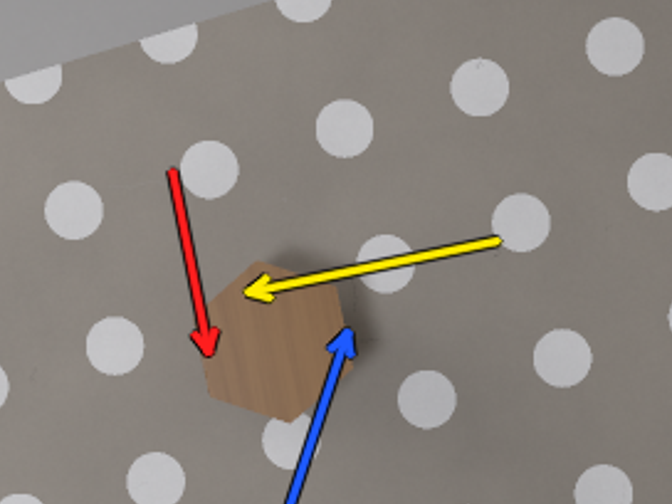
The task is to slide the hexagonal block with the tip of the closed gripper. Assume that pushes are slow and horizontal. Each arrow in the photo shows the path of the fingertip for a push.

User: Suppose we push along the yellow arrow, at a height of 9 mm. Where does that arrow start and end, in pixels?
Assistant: From (497, 241) to (248, 292)

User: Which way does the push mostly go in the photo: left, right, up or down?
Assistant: left

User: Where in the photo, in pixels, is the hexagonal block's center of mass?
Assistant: (268, 342)

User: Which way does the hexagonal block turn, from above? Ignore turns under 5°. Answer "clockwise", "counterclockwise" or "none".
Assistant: counterclockwise
